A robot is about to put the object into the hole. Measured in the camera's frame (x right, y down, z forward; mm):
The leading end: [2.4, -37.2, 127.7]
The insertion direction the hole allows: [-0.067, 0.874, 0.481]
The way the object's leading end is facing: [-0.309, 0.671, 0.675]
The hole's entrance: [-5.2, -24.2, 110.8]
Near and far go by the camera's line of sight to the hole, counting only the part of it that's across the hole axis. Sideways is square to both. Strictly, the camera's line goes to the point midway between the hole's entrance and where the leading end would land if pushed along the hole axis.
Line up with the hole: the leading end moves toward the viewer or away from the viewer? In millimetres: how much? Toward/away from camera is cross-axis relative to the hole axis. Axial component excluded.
21.1 mm toward
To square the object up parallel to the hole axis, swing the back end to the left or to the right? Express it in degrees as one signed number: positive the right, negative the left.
-14
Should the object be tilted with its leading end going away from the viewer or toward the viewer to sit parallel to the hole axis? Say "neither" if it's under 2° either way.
toward
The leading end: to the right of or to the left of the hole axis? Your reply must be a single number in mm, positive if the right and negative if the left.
7.3
